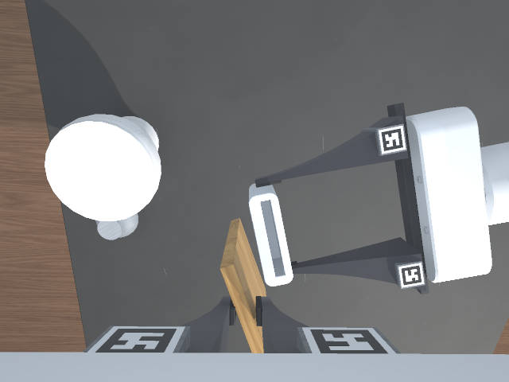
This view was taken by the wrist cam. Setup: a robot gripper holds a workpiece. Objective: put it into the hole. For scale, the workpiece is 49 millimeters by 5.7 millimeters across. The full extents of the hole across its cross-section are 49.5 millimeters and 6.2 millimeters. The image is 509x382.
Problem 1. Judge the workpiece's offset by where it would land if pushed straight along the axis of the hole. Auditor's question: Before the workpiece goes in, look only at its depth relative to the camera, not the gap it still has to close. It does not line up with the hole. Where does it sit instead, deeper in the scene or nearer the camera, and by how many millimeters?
Deeper in the scene, 8.9 mm
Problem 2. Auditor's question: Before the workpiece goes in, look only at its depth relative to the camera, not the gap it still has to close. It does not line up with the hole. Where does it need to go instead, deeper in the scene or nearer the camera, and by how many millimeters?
Nearer the camera, 8.9 mm
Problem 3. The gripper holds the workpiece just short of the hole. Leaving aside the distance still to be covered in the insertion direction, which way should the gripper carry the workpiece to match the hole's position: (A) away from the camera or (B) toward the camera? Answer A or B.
B
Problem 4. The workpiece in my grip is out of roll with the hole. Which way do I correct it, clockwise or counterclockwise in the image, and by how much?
Clockwise, by 7.7°.
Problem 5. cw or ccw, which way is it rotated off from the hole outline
ccw
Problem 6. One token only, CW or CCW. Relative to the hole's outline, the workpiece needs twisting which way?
CW
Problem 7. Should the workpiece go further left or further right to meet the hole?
right
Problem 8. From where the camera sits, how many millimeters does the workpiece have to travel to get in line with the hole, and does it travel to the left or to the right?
16.0 mm, to the right
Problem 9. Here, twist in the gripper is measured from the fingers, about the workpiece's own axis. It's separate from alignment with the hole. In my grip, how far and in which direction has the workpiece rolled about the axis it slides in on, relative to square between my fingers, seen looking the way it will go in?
20.0° counterclockwise
